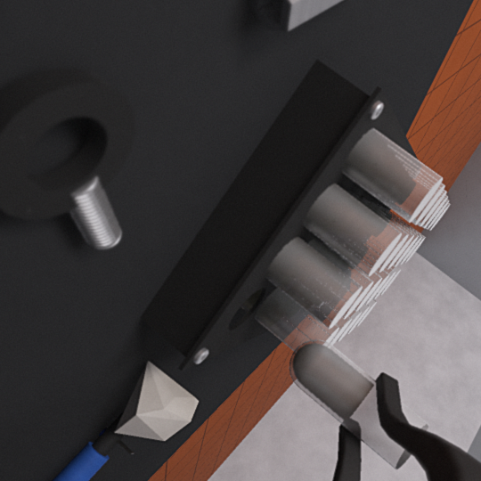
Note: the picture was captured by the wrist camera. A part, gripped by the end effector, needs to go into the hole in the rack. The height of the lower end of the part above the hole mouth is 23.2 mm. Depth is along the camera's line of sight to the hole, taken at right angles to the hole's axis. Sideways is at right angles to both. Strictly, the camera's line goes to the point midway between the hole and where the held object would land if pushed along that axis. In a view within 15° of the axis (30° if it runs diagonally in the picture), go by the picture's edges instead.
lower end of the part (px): [295, 349]
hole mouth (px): [247, 309]
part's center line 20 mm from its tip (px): [339, 386]
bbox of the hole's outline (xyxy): [228, 287, 265, 330]
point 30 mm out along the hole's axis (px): [310, 361]
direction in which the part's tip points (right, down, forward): [-0.78, -0.60, 0.16]
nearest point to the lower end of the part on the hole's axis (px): [296, 349]
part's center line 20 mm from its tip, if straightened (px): [339, 386]
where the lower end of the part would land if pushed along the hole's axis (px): [247, 309]
